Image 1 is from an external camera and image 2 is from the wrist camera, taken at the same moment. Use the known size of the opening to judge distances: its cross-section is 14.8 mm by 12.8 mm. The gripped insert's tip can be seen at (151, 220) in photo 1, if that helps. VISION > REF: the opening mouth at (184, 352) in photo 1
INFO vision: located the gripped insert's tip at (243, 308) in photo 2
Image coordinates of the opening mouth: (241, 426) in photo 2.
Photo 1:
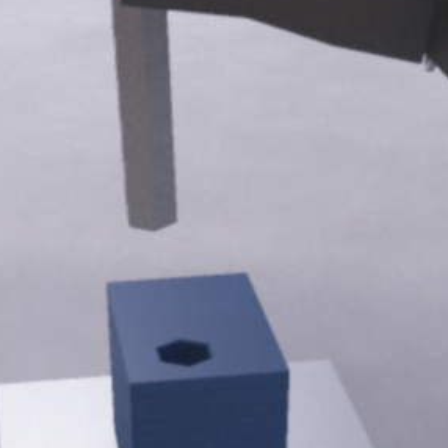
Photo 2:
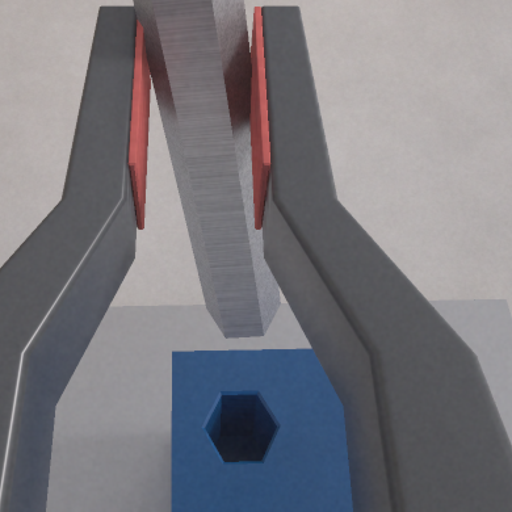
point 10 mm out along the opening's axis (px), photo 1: (184, 316)
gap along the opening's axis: 0.0354 m

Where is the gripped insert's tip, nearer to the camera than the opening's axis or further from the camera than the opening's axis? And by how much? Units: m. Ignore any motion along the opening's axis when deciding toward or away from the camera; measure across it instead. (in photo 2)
0.0073 m further

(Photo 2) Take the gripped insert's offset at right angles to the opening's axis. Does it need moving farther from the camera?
No.
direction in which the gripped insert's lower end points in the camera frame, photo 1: [0.04, 0.73, 0.69]
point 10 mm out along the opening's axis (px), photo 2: (242, 407)

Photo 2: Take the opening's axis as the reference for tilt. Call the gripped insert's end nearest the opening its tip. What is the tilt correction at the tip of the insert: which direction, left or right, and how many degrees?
Left, 7.4°

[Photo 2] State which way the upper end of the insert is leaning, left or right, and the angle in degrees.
Left, 7.4 degrees
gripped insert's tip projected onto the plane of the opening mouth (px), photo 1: (155, 355)

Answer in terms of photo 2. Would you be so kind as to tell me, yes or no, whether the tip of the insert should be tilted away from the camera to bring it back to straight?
Yes

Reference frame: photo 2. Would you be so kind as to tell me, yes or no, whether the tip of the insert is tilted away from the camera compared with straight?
No
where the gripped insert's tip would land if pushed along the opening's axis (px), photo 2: (238, 388)

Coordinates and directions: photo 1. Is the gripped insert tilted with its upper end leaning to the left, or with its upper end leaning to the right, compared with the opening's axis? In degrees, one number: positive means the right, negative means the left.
-1.7

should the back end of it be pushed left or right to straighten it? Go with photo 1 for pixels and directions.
right
